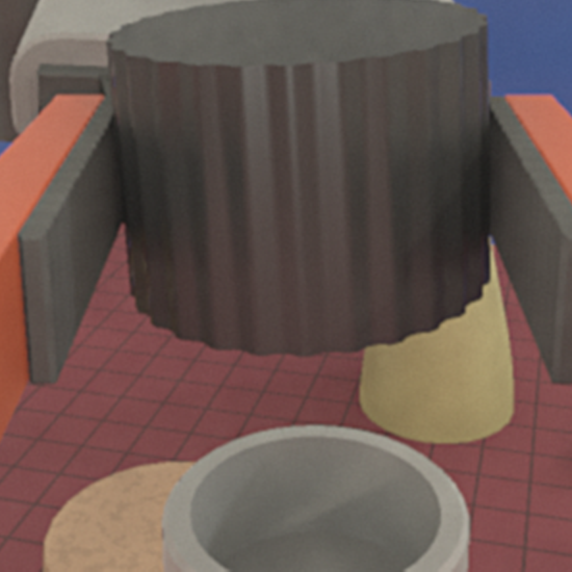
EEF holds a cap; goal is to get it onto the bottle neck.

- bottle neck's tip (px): (315, 505)
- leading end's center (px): (310, 270)
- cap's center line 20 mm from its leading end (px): (301, 110)
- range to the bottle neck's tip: 14.2 cm
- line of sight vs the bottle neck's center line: 55 degrees
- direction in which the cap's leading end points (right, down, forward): [0.05, 0.97, 0.24]
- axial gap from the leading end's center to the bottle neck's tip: 30.3 mm
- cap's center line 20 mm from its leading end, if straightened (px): (310, 110)
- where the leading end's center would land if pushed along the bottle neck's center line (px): (309, 492)
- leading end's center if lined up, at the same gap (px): (316, 280)

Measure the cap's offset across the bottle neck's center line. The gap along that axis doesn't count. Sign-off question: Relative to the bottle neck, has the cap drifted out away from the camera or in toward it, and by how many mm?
Out away from the camera, 2.8 mm

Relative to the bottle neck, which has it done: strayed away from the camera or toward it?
away
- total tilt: 3 degrees
